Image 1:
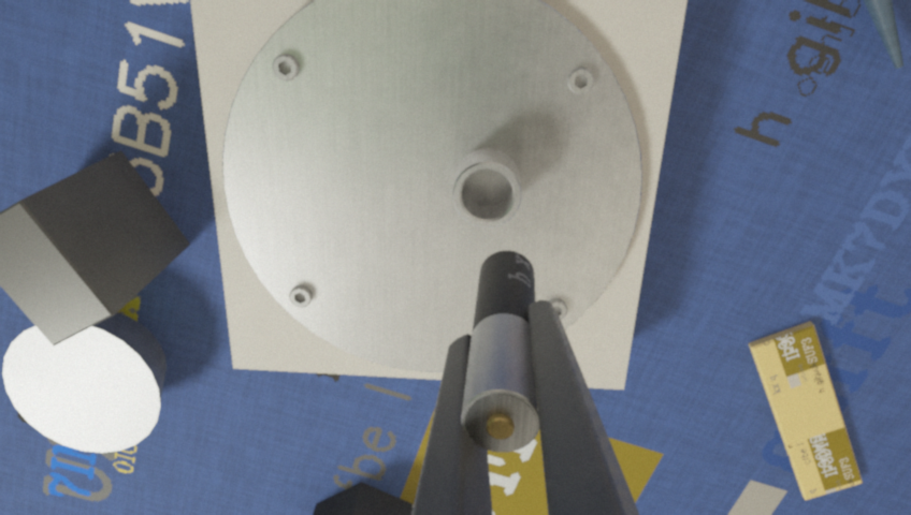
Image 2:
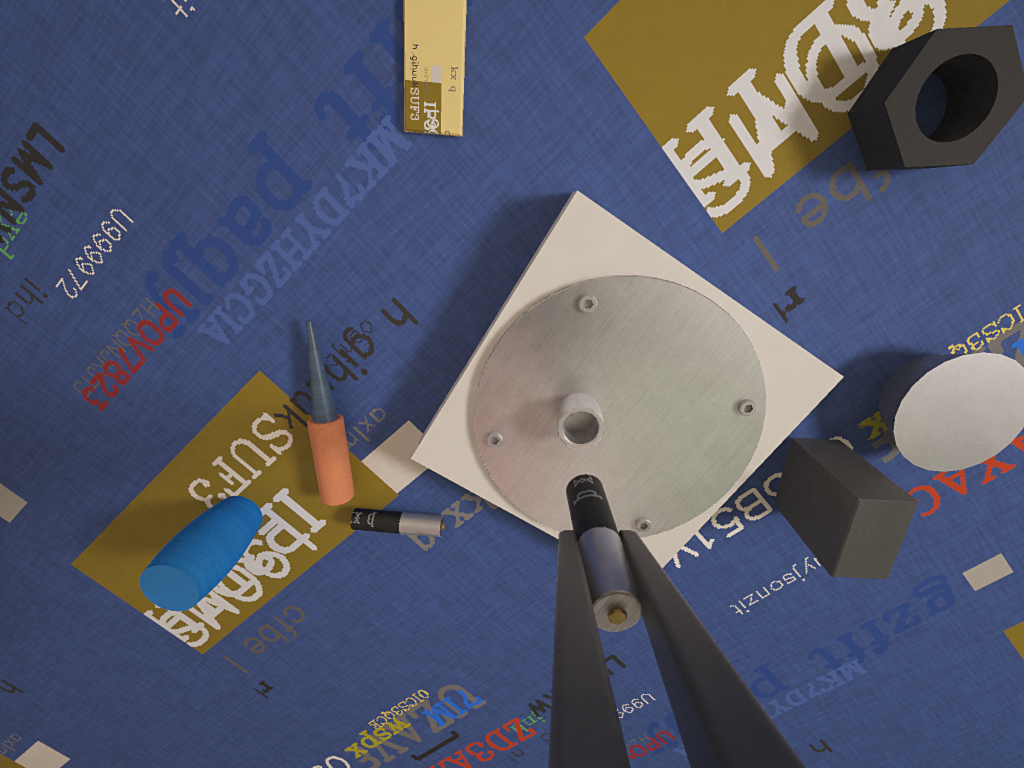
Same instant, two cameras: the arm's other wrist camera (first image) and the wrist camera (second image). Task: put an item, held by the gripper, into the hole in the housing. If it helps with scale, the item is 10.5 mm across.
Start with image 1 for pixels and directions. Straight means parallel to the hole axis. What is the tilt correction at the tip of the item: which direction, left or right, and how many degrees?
Left, 3°
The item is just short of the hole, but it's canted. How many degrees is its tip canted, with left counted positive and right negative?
-3°
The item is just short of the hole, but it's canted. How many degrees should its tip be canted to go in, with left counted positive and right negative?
+3°
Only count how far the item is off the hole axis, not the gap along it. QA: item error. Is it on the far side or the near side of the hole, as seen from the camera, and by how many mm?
Far side, 1.1 mm
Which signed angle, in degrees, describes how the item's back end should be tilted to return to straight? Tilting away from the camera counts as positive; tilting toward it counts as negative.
-2°
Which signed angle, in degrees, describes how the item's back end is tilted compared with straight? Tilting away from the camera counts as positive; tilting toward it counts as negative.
+2°
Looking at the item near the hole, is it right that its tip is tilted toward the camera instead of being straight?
Yes
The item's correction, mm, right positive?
-3.9 mm
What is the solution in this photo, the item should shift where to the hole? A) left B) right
A
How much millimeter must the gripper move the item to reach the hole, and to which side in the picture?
3.9 mm to the left
